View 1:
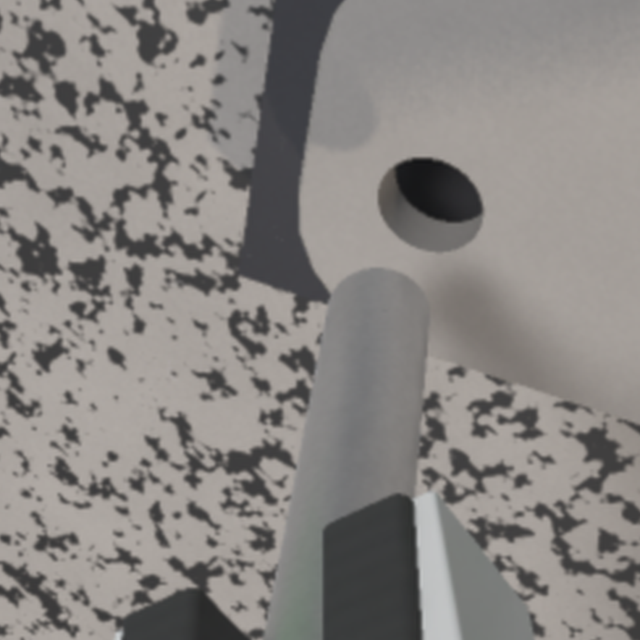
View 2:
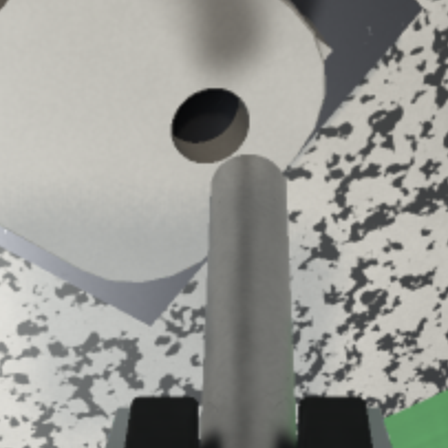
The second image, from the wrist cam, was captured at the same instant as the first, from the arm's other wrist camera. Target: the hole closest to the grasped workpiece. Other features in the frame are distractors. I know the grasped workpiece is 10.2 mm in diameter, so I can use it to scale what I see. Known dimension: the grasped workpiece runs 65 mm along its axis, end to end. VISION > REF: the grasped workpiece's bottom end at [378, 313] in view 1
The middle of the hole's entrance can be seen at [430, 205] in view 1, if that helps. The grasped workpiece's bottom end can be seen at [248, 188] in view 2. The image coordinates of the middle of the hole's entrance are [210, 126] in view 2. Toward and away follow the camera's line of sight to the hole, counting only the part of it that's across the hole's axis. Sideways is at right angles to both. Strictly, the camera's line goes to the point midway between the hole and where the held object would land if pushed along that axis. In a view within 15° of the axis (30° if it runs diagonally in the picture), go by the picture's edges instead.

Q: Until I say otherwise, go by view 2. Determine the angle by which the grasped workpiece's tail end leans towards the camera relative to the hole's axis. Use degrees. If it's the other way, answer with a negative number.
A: 7
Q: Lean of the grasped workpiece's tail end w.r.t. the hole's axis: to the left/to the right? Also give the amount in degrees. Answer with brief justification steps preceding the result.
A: Tip at [248, 188]
30 mm back along its center line: [248, 326]
If it were straight, that would be at [317, 321]
The difference has a component of 62.9 px to the left
At about 8.61 px/mm, that's 62.9 / 8.61 = 7.3 mm
Its tail end leans asin(7.3 / 30) = 14° that way, so its tip points to the right
Final answer: 14° left
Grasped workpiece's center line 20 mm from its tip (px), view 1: [364, 419]
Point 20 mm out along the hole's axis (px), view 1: [374, 310]
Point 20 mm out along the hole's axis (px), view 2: [247, 199]
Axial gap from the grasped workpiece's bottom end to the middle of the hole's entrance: 19.0 mm
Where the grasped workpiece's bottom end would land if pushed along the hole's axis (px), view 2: [213, 120]
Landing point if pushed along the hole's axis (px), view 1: [431, 214]
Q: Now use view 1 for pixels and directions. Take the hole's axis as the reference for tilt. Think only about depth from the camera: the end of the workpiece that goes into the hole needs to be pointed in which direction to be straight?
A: Toward the camera
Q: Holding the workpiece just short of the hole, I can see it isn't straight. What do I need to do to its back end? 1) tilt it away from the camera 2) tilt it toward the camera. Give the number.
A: 1
